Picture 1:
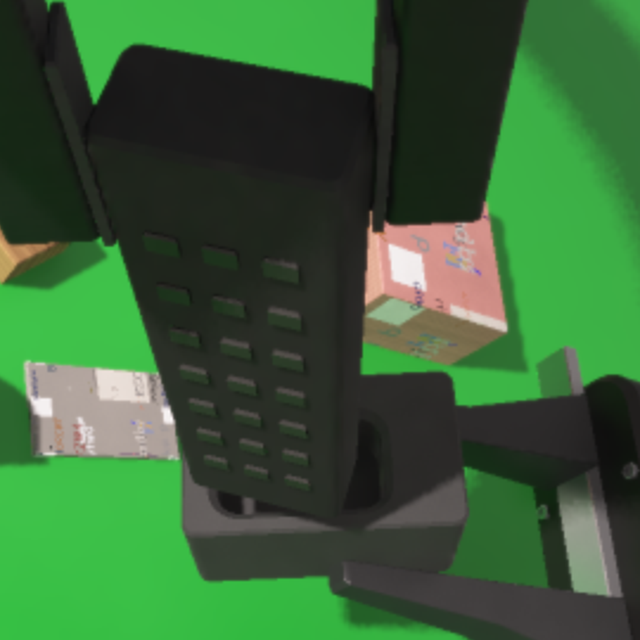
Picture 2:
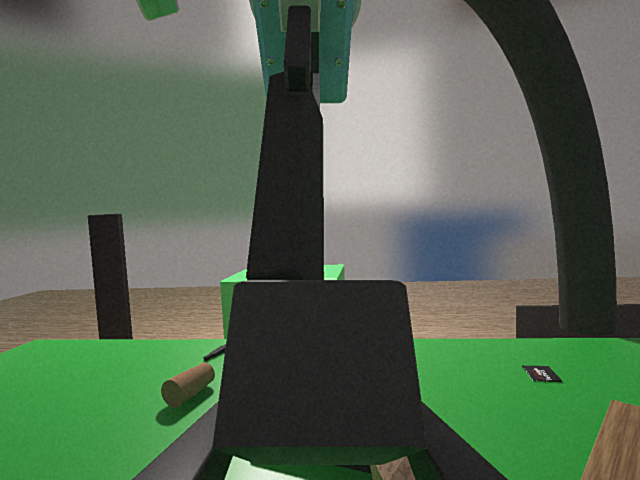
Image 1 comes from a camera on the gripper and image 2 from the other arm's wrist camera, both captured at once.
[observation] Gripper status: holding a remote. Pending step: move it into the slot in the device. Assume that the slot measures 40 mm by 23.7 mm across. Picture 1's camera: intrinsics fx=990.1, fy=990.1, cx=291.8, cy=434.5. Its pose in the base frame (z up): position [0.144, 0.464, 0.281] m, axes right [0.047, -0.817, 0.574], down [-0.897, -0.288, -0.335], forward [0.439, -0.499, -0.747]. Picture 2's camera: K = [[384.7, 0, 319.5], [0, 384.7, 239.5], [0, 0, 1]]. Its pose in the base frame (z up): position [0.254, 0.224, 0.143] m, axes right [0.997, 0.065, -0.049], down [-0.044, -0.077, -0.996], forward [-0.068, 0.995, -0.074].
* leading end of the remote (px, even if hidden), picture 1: [274, 467]
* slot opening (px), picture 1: [299, 462]
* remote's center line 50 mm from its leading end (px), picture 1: [259, 349]
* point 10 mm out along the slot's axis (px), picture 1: [298, 444]
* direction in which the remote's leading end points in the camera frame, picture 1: [0.04, 0.44, 0.90]
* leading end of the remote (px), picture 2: [287, 295]
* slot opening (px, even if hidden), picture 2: [310, 334]
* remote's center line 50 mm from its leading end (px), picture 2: [293, 186]
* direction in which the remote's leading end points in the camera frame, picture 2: [0.00, 0.84, -0.54]
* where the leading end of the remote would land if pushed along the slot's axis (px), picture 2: [285, 340]
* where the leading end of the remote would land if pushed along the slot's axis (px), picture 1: [277, 495]
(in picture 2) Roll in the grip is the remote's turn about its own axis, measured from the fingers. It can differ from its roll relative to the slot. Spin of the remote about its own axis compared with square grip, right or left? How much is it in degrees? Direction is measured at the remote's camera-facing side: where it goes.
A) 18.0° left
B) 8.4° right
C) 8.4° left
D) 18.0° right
A
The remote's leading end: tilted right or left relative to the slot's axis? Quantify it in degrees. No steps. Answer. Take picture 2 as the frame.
0.0°
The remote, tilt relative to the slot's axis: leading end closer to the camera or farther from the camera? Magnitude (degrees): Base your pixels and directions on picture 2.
0.0°
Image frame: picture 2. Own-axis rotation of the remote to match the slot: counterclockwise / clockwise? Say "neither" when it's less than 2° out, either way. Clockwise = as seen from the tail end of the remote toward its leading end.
counterclockwise
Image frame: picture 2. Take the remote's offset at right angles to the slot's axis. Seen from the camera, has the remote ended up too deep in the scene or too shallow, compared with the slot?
Too deep
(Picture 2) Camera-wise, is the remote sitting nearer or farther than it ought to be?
farther
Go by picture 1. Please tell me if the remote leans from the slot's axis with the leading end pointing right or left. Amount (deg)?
0.0°
